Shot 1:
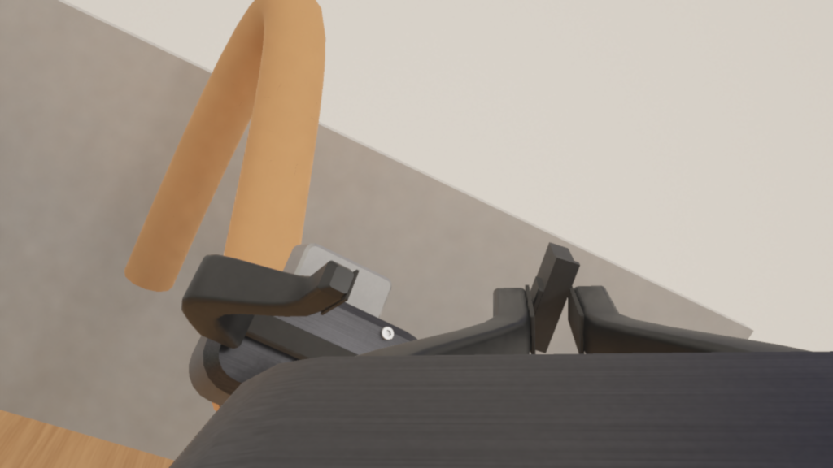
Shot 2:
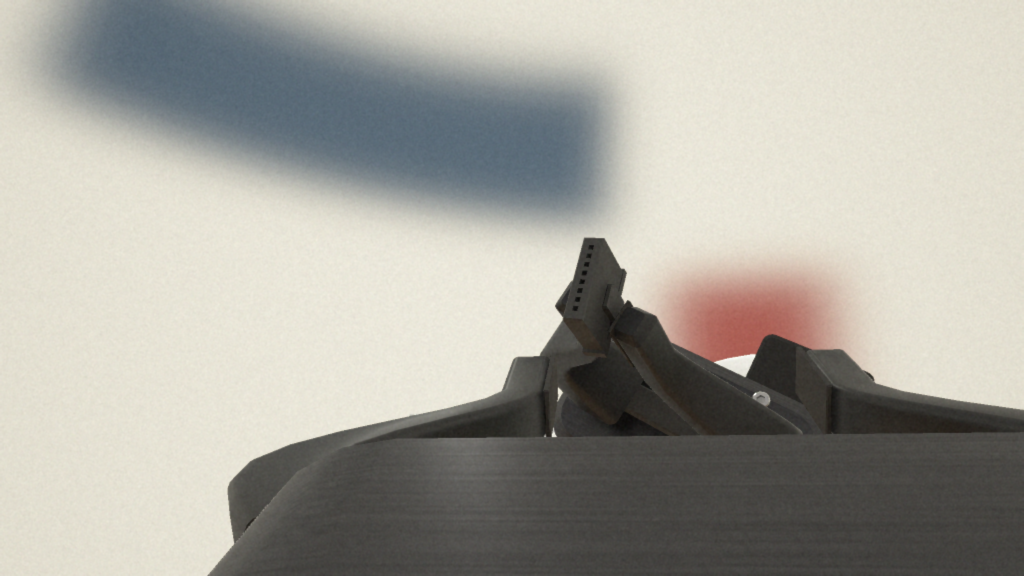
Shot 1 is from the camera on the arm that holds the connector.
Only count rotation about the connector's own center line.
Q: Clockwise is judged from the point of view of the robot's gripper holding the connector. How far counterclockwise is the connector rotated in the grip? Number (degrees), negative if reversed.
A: -21
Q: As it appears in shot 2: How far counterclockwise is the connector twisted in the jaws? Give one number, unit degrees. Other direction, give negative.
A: 21
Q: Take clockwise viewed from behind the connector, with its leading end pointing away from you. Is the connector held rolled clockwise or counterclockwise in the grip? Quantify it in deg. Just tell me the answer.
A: 21 degrees clockwise
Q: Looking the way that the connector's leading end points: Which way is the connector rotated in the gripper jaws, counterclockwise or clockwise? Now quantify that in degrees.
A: 21 degrees clockwise
